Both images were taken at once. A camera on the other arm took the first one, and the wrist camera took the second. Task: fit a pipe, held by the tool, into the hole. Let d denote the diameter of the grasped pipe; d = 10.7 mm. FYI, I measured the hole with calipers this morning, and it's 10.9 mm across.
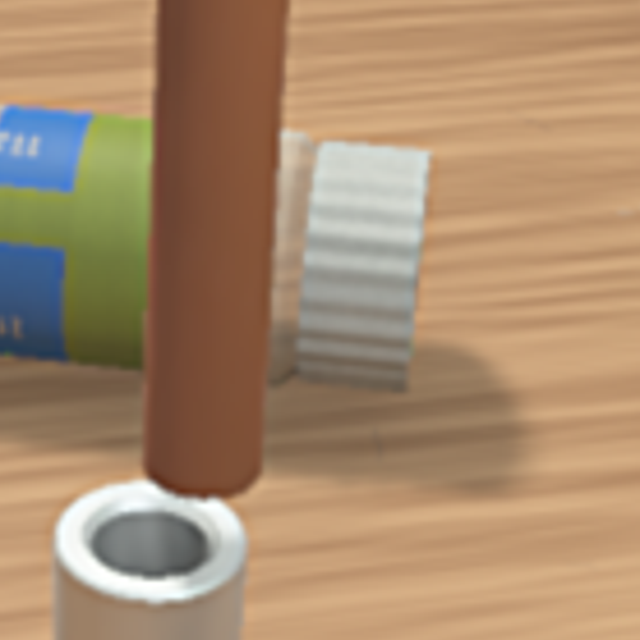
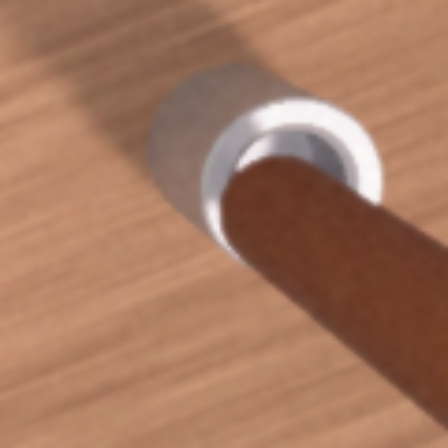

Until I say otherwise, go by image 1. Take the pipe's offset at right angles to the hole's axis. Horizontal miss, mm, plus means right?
4.3 mm
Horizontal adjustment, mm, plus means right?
-4.3 mm
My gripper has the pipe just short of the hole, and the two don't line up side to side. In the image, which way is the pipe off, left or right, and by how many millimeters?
Right, 4.3 mm
